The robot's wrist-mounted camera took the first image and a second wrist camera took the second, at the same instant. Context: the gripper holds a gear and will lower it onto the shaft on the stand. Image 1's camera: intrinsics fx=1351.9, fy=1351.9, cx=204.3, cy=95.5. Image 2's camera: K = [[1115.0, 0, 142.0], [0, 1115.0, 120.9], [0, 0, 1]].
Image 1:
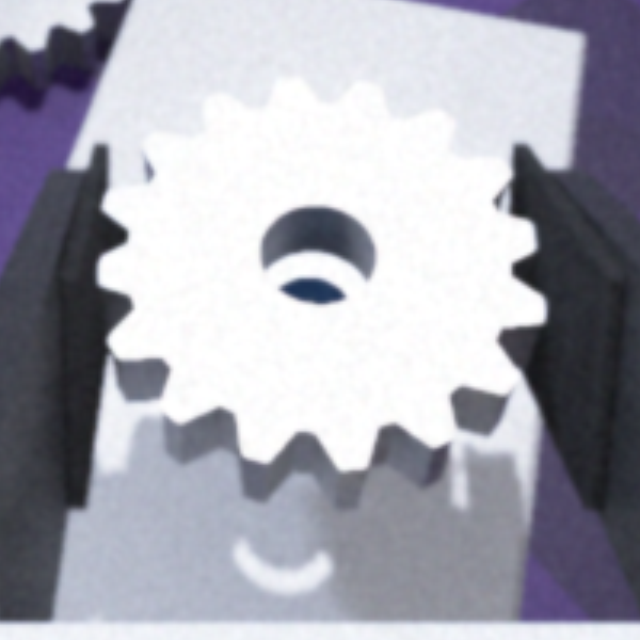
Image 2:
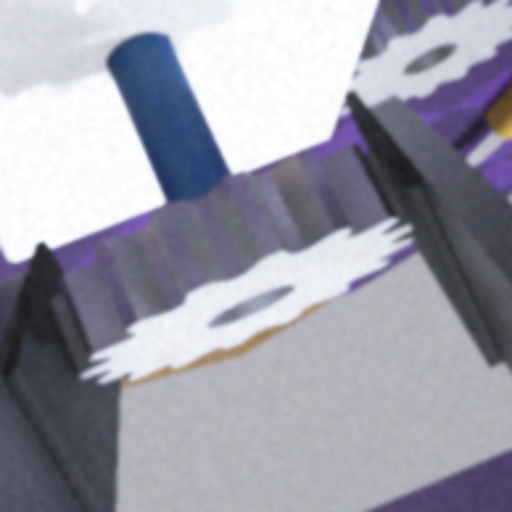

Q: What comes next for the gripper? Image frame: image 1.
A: It's lined up and straight, so push it straight on.
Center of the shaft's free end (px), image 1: x=310, y=309
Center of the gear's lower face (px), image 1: x=313, y=303
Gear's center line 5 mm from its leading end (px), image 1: x=315, y=277
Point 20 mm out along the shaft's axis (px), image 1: x=323, y=199
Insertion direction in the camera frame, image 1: [0.00, 0.62, 0.78]
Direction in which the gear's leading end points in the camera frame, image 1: [0.02, 0.62, 0.78]
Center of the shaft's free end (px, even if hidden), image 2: x=216, y=226
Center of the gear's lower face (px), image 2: x=218, y=235
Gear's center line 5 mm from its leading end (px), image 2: x=235, y=272
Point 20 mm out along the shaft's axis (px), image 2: x=285, y=381
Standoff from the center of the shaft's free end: 1.1 mm
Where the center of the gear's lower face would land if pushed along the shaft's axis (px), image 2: x=214, y=227
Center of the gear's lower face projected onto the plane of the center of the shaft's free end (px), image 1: x=312, y=308
